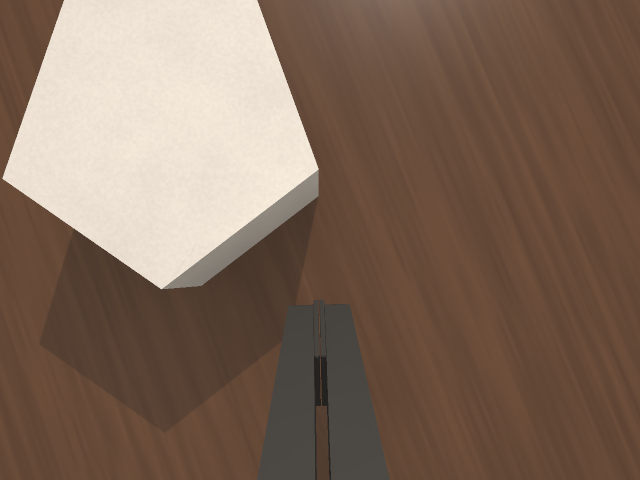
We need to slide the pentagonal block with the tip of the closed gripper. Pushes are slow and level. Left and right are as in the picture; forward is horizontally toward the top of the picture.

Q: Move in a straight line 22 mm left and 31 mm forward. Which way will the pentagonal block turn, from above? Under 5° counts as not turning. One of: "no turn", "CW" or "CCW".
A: no turn
